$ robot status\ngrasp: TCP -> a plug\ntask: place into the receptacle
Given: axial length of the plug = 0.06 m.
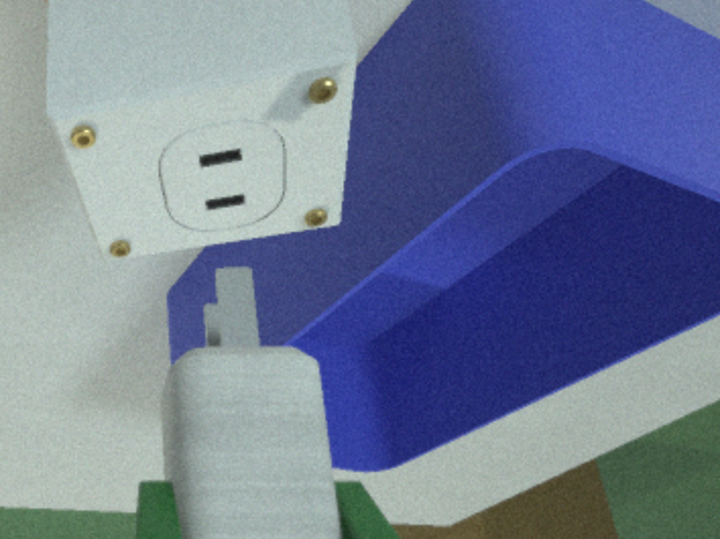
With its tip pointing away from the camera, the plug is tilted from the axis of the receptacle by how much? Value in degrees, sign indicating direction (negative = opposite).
-3.8
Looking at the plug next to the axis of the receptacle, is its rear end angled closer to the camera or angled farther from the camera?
Farther
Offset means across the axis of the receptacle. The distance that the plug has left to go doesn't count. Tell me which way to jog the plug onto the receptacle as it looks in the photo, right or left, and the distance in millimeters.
Right, 1 millimeter
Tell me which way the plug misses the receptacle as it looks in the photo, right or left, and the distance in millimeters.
Left, 1 millimeter
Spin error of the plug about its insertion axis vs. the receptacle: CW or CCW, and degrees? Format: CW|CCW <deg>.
CW 14.7
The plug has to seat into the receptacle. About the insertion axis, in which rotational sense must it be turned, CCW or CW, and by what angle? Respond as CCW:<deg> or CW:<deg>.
CCW:14.7
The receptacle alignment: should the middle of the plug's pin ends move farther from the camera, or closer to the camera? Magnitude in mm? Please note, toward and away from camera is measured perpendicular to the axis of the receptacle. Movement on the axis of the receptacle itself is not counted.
0 mm
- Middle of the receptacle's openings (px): (222, 181)
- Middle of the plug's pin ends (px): (226, 287)
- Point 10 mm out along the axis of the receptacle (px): (227, 221)
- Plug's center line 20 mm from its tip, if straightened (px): (235, 382)
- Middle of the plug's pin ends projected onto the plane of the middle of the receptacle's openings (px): (216, 183)
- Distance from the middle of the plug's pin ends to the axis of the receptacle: 1 mm
